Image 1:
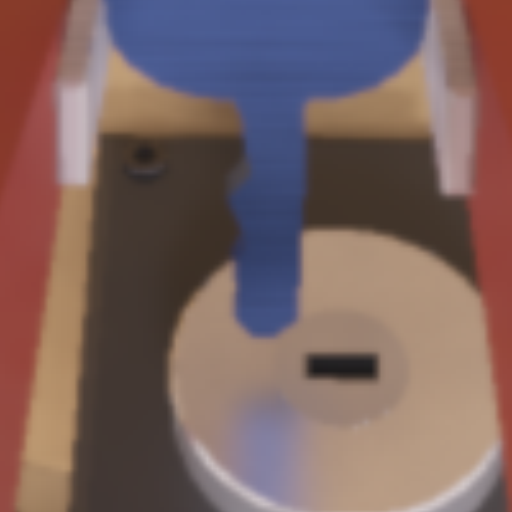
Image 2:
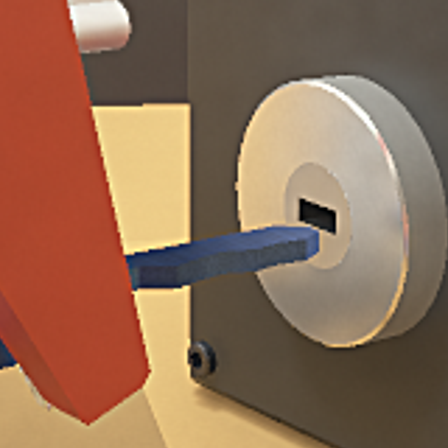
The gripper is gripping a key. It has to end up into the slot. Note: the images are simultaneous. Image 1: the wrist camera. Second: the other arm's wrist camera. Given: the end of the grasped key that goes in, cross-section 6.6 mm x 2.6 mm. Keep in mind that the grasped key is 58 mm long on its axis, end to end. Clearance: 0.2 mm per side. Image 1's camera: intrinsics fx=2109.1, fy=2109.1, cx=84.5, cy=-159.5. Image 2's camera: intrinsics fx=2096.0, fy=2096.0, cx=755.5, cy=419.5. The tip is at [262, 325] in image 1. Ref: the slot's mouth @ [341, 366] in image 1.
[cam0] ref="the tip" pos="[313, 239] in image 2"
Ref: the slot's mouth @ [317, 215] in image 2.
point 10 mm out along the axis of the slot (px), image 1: [343, 304]
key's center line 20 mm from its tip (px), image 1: [264, 188]
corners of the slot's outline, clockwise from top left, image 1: [303, 352], [378, 354], [379, 381], [304, 379]
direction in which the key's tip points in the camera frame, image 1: [0.05, 0.74, 0.67]
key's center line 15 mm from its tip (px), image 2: [201, 262]
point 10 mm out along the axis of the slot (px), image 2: [247, 228]
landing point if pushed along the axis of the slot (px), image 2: [356, 231]
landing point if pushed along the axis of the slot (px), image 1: [263, 364]

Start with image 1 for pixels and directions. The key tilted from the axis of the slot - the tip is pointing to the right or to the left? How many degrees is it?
1° left

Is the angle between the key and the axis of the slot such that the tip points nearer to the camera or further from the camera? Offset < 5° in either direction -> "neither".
neither
